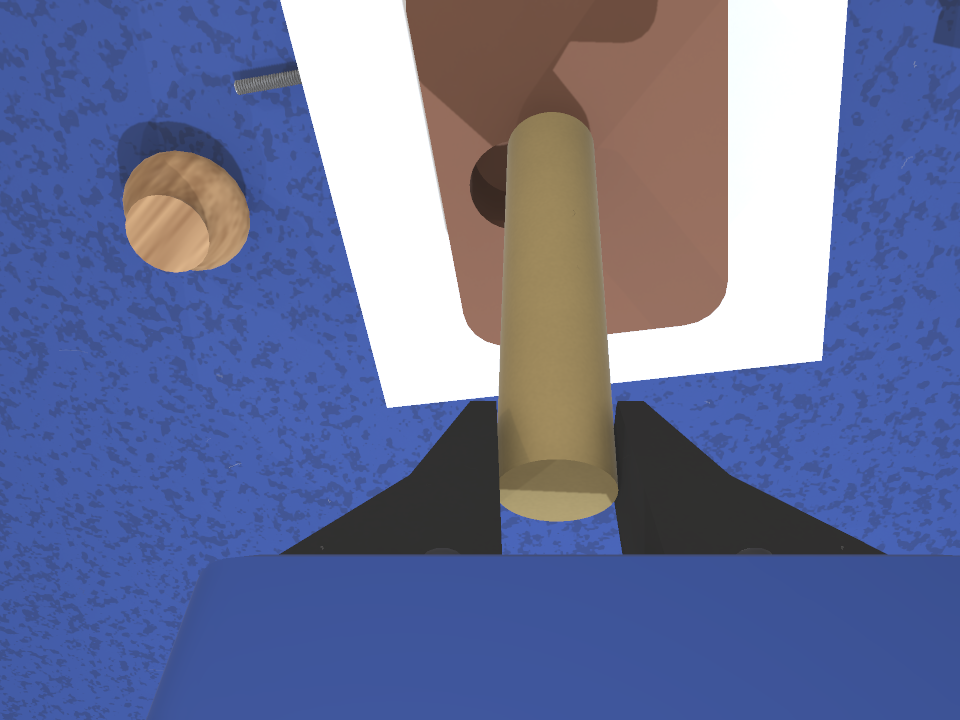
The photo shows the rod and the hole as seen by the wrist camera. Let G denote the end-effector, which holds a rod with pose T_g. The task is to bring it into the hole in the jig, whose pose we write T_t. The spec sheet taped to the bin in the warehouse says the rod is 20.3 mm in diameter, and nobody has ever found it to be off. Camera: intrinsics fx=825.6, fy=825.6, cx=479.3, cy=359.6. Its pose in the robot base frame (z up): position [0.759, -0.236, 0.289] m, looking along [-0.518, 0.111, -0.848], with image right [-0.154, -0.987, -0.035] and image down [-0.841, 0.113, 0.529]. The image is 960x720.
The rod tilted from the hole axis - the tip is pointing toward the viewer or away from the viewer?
toward

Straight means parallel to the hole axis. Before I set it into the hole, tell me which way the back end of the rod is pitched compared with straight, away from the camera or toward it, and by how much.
Away from the camera by 18.9°

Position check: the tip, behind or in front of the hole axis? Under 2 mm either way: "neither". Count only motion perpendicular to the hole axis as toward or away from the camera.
in front

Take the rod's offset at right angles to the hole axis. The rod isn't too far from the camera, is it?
No, it isn't.

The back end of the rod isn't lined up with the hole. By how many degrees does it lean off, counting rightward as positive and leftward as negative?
-2.3°

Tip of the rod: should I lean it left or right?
Left.

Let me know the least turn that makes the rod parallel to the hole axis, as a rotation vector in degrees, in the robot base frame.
[4, 19, 0]

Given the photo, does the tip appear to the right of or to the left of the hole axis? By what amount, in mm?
right, 9 mm

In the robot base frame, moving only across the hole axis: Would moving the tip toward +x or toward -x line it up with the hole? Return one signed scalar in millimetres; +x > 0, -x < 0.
-9

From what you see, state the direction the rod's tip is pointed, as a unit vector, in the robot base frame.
[0.32, -0.06, -0.95]
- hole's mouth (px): (516, 186)
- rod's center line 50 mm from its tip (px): (553, 304)
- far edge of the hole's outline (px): (519, 229)
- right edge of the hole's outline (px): (562, 183)
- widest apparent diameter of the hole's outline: 93 px
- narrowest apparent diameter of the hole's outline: 88 px
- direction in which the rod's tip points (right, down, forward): [0.04, -0.78, 0.63]
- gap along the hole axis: 3 mm
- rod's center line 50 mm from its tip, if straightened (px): (560, 233)
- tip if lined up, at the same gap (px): (516, 191)
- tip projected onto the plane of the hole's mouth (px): (550, 144)
